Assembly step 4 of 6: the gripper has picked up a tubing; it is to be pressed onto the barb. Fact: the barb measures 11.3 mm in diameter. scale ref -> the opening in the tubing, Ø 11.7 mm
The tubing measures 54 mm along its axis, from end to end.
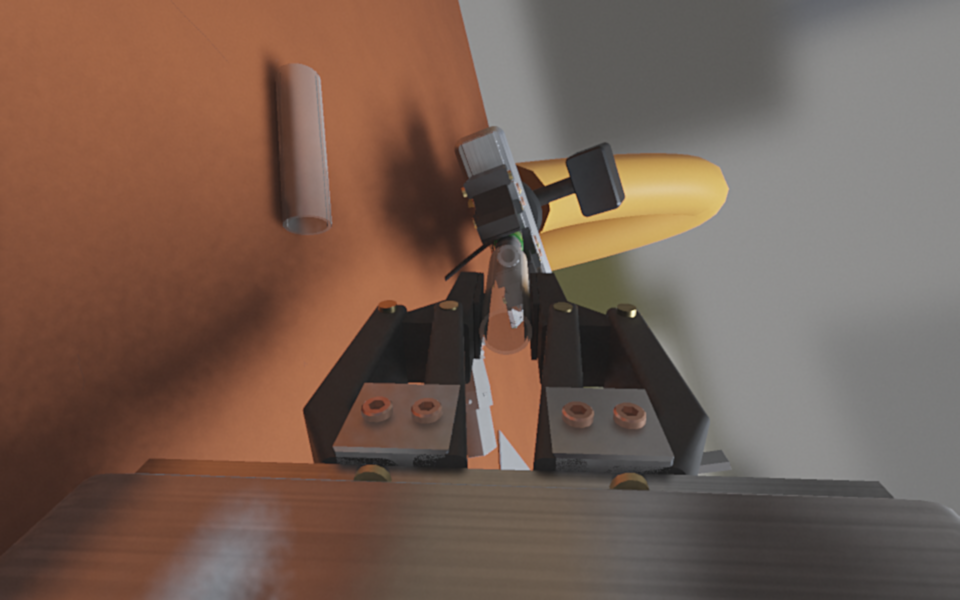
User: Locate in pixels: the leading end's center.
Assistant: x=507, y=262
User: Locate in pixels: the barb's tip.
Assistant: x=508, y=255
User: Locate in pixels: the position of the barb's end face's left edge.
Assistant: x=497, y=255
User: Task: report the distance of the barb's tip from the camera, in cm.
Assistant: 18.7 cm
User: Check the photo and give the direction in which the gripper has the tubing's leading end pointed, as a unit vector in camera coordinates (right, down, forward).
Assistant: [0.05, -0.41, 0.91]
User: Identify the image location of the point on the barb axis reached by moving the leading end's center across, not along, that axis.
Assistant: x=507, y=262
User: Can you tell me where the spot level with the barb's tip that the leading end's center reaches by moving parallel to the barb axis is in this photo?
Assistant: x=508, y=255
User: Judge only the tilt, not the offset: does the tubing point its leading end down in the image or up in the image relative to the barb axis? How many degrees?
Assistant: Up, 8°
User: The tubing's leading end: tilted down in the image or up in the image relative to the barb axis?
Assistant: Up
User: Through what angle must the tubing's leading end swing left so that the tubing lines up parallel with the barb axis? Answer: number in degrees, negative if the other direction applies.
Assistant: 0
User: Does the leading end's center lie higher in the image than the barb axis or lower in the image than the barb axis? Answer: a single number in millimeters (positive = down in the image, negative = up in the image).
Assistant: 0.0
